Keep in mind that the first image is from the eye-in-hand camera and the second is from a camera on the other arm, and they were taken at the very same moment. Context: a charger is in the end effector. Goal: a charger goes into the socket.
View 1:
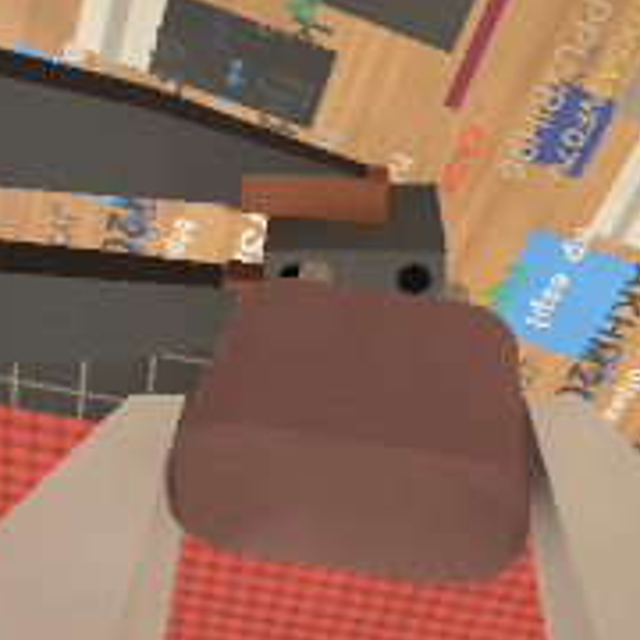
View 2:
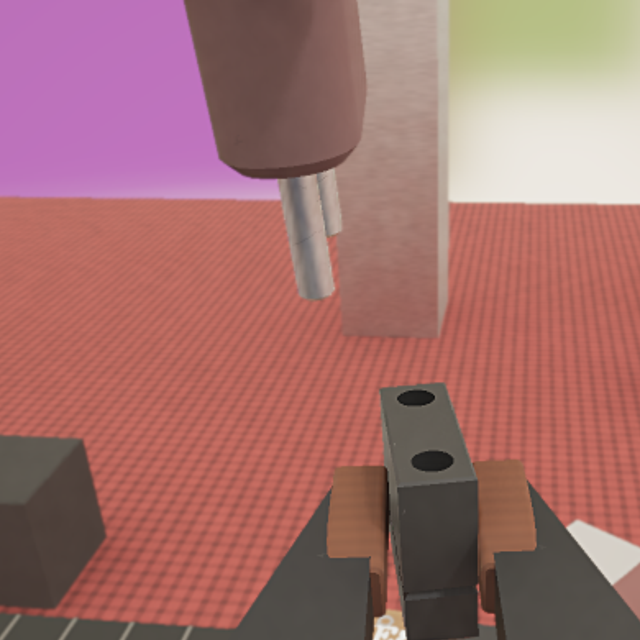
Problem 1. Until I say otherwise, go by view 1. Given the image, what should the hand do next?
Tilt the charger's tail end 6° right and 4° away from the camera, pivoting on its tip. Twist it 6° counterclockwise, as seen from its tail end. Shift the charger 4.4 mm left and 11.6 mm away from the camera. Then slide it straight in.

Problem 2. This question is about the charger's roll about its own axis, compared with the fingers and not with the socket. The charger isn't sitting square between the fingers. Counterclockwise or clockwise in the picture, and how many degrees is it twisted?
Clockwise, 6°

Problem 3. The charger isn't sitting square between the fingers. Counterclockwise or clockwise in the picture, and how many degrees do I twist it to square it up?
Counterclockwise, 6°
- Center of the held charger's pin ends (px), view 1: (384, 284)
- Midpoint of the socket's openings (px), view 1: (354, 279)
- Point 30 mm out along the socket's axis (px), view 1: (354, 385)
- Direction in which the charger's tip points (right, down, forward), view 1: [0.10, -0.52, 0.85]
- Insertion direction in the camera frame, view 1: [0.00, -0.58, 0.82]
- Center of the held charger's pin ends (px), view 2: (322, 261)
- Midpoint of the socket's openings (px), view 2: (423, 427)
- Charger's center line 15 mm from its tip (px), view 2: (302, 141)
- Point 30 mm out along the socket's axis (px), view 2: (414, 207)
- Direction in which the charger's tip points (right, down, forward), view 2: [0.10, 0.78, 0.62]
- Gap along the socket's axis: 22.9 mm
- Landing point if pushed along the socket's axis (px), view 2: (338, 421)
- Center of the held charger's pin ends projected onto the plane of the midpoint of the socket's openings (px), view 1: (381, 212)
